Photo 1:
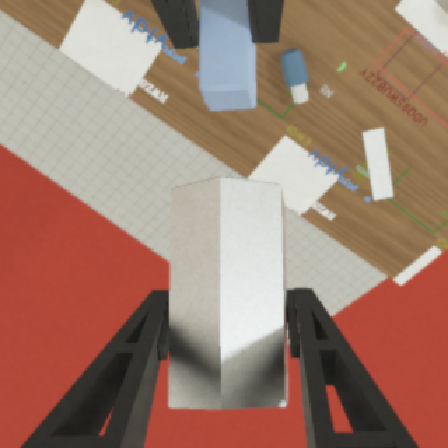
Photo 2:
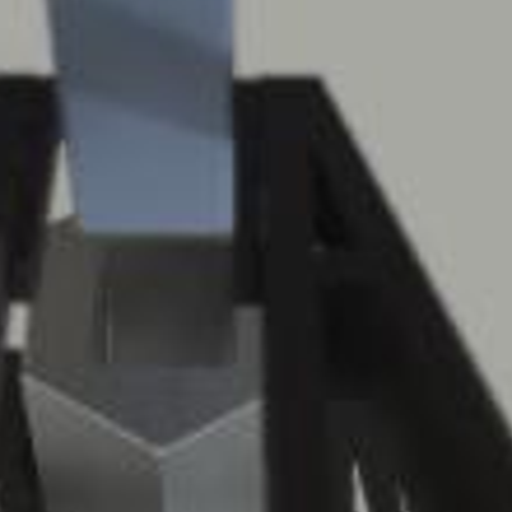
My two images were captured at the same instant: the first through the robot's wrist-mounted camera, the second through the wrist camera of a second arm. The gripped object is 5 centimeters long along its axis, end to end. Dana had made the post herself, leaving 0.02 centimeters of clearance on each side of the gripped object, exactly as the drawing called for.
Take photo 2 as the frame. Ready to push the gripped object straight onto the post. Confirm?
Yes. It's lined up and straight, so push it straight on.
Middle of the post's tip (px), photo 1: x=228, y=100
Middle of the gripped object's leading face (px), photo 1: x=230, y=194
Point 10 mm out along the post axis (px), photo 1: x=229, y=139
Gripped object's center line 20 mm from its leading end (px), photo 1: x=230, y=276
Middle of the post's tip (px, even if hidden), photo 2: x=156, y=170
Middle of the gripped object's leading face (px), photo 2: x=164, y=302
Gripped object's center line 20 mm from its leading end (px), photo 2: x=169, y=393
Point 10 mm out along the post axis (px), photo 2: x=159, y=230
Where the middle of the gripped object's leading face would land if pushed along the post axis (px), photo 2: x=156, y=169
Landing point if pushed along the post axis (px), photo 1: x=228, y=100
